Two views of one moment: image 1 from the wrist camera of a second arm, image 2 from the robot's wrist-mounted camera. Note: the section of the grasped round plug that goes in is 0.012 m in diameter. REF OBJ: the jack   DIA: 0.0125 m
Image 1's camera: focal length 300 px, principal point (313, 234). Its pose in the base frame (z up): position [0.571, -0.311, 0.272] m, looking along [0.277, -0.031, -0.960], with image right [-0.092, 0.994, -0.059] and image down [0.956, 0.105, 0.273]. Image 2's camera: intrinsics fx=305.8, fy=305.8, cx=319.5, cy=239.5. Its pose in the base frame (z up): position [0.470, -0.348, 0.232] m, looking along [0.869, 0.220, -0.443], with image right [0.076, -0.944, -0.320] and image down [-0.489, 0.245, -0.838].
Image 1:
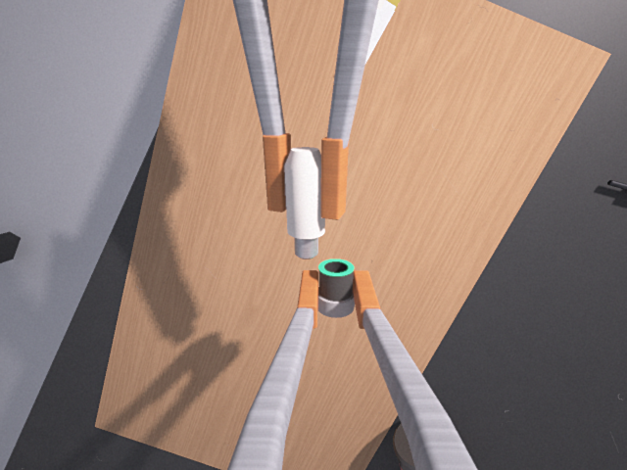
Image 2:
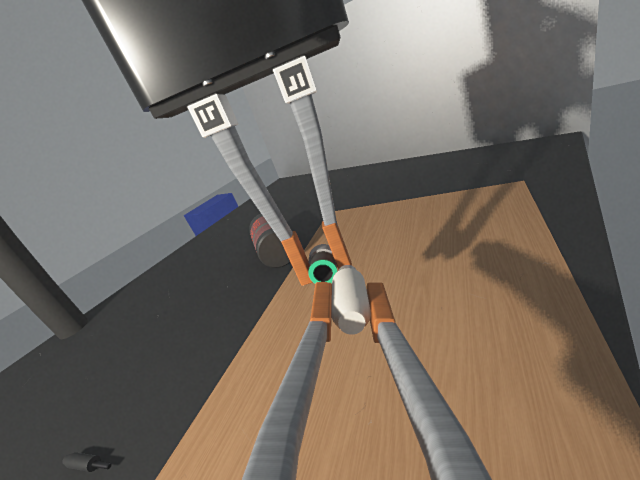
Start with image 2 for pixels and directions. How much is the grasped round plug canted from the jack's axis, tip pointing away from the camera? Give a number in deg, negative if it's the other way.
2.5

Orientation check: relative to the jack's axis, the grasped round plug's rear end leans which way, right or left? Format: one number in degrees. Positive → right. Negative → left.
-1.3
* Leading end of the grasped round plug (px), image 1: (306, 255)
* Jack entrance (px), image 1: (336, 267)
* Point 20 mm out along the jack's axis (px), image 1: (337, 230)
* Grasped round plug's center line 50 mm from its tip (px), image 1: (305, 157)
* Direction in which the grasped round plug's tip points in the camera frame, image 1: [0.00, 0.90, 0.43]
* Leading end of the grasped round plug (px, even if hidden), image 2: (347, 272)
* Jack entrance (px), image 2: (322, 273)
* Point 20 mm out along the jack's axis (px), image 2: (322, 289)
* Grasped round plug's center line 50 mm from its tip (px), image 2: (351, 318)
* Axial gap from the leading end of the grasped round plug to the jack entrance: 5.4 mm
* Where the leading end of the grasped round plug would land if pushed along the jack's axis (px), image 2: (346, 268)
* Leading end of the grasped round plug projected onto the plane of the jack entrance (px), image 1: (306, 264)
